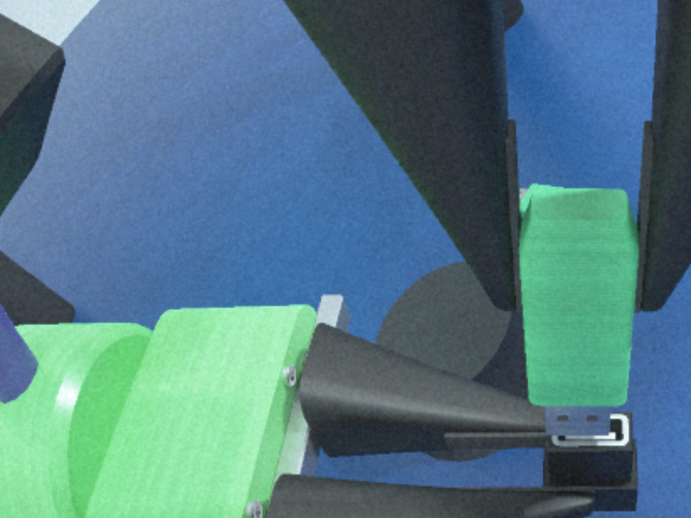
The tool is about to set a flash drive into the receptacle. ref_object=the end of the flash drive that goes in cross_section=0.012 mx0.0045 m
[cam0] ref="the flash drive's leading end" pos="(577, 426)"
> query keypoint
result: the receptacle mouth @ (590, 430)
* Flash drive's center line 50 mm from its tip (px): (579, 219)
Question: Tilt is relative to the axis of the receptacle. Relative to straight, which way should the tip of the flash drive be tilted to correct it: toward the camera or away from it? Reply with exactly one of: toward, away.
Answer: away
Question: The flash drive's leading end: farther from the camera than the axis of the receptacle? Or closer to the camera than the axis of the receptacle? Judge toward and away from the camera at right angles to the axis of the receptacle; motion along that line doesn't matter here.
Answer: Closer
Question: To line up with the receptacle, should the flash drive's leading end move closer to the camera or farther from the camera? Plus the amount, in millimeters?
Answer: Farther, 1 mm
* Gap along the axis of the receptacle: 3 mm
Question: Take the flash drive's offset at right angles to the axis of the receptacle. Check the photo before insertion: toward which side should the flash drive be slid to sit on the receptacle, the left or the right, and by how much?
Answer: The right, 2 mm
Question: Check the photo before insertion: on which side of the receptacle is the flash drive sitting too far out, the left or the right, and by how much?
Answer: The left, 2 mm
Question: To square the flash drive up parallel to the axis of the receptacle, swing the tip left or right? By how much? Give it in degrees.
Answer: Right, 1°
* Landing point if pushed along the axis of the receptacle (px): (577, 434)
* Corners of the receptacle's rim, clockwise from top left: (557, 419), (622, 418), (623, 441), (557, 441)
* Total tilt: 3°
